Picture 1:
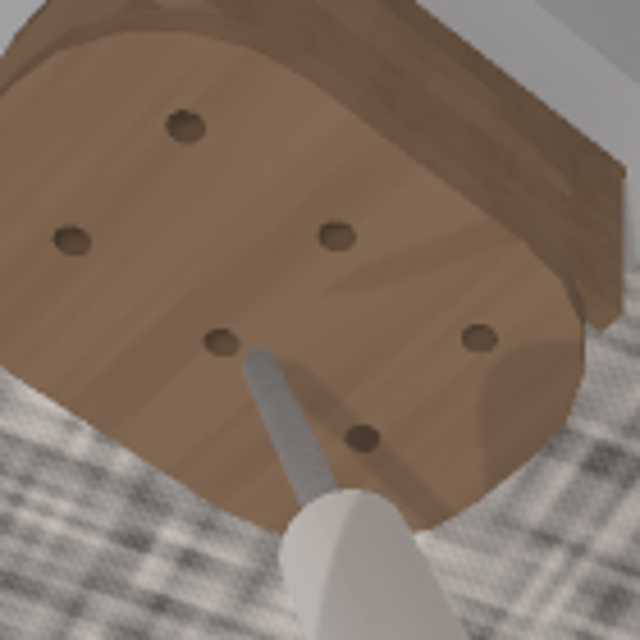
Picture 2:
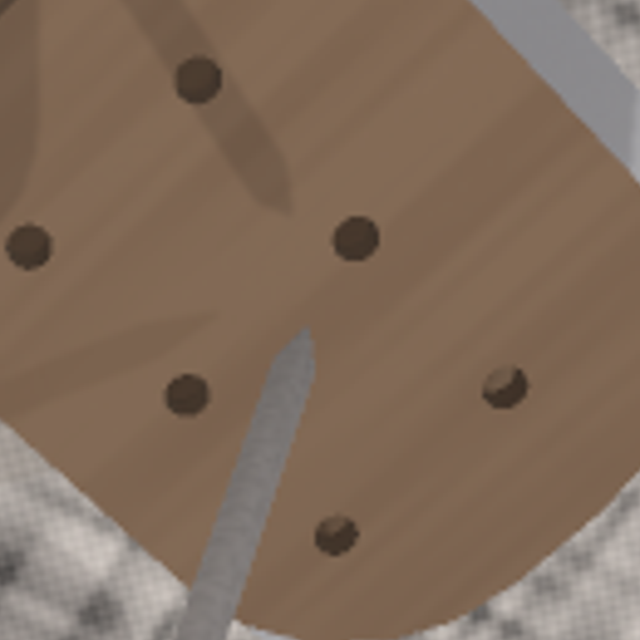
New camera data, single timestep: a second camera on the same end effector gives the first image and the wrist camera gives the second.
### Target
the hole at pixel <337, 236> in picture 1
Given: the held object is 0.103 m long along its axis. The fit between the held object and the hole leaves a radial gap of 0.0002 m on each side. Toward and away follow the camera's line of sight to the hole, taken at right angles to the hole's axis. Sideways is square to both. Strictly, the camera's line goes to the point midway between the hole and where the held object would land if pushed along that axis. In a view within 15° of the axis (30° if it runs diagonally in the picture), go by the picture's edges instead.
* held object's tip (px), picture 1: [252, 350]
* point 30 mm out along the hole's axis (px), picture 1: [283, 480]
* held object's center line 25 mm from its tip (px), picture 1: [302, 459]
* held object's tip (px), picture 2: [306, 329]
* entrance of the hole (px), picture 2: [187, 395]
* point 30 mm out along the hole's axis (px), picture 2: [247, 574]
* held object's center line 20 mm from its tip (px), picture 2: [240, 520]
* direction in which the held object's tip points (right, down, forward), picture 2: [0.34, -0.67, 0.66]
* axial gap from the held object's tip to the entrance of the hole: 6.4 mm
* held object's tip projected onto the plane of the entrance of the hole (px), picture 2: [291, 299]
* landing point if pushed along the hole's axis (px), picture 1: [264, 303]
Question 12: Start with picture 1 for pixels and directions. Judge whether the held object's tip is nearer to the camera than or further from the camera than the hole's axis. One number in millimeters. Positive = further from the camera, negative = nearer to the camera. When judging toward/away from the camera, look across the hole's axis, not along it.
8.9
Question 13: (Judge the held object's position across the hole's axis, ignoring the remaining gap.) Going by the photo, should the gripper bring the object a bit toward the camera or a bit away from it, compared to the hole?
A bit toward the camera, 8.9 mm.
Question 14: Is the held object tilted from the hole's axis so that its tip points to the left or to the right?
left
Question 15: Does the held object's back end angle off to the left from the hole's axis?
no
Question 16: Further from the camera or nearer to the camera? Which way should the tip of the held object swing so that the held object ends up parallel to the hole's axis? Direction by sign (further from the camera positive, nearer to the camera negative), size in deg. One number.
-24
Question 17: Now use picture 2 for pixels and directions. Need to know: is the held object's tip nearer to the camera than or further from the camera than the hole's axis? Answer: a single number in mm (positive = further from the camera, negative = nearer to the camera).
-3.7
